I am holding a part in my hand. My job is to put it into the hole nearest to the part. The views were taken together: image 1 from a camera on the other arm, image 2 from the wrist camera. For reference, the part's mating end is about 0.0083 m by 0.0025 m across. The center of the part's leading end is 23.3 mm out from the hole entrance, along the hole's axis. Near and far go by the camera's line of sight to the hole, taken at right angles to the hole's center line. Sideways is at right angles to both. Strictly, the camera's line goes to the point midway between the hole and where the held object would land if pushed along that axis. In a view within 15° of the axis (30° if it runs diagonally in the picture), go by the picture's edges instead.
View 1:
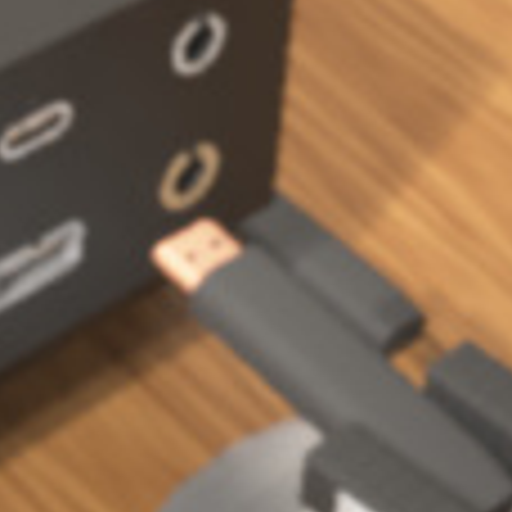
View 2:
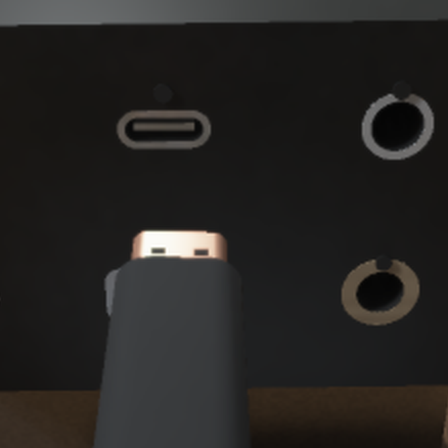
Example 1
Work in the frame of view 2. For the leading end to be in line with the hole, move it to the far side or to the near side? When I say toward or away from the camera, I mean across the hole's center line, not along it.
Near side
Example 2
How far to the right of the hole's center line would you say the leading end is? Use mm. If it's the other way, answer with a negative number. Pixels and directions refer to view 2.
2
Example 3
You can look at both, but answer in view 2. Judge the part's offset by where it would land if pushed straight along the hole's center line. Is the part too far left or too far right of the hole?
right
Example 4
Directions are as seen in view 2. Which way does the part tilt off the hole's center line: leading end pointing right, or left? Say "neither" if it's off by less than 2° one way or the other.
neither
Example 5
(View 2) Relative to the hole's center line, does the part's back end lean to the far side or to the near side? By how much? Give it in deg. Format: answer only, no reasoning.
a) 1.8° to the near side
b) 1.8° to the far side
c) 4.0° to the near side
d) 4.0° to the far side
d
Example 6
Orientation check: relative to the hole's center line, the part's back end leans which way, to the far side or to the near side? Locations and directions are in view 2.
Far side
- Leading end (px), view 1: (182, 239)
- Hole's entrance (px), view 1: (35, 130)
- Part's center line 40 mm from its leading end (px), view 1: (441, 476)
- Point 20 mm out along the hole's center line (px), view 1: (150, 223)
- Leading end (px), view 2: (180, 242)
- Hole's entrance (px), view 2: (164, 129)
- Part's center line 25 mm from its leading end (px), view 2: (172, 443)
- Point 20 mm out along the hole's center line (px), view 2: (161, 214)
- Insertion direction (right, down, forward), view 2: [-0.01, -0.51, 0.86]
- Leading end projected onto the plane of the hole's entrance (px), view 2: (180, 139)
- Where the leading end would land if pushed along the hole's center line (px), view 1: (47, 132)
